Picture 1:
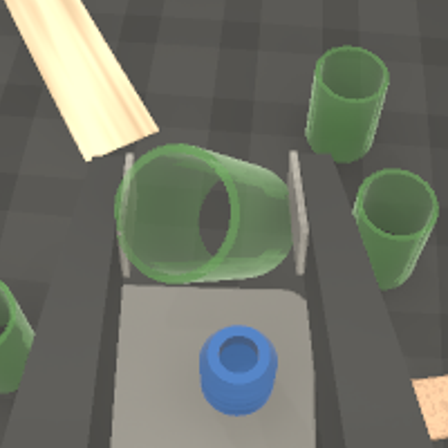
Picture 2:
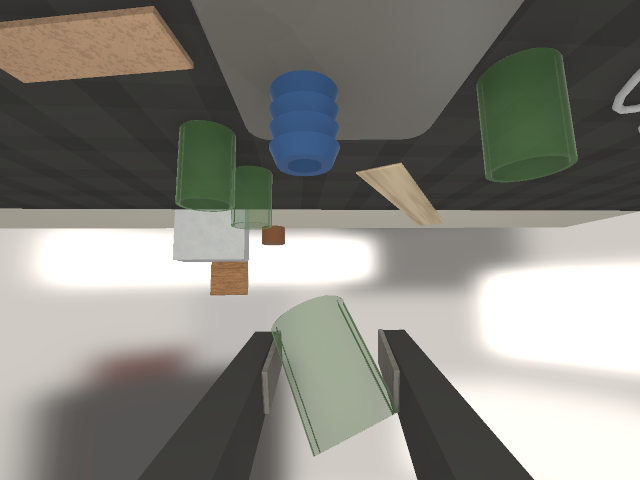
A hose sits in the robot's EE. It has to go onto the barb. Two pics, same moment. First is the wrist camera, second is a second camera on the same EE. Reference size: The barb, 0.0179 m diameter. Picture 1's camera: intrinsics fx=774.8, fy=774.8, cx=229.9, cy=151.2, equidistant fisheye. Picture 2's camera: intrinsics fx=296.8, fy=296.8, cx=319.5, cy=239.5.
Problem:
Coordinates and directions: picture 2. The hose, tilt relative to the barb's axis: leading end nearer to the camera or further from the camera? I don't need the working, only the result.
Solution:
Further

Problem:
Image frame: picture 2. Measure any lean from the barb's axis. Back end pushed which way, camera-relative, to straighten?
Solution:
Away from the camera.

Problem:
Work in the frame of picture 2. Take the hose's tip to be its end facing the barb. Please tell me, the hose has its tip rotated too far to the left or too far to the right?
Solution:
Too far to the left.

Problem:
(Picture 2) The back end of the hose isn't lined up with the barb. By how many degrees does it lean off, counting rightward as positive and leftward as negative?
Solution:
+21°

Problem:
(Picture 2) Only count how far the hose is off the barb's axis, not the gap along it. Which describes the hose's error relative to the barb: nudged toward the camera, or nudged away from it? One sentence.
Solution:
It's nudged away from the camera.

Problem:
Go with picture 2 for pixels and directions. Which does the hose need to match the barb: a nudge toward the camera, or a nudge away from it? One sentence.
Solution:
It needs a nudge toward the camera.
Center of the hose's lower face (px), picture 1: (243, 221)
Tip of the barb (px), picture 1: (238, 354)
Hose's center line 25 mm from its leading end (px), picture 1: (186, 214)
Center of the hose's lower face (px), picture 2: (308, 316)
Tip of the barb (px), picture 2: (304, 166)
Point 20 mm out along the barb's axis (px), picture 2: (305, 245)
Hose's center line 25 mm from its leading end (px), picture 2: (348, 412)
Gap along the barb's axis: 38.1 mm
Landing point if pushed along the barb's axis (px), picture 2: (306, 182)
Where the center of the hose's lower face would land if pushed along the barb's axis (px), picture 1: (239, 303)

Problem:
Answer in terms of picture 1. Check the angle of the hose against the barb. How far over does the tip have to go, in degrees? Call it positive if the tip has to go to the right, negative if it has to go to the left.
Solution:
-21°

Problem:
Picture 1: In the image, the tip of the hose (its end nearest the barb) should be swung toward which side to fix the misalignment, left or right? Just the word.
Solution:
left
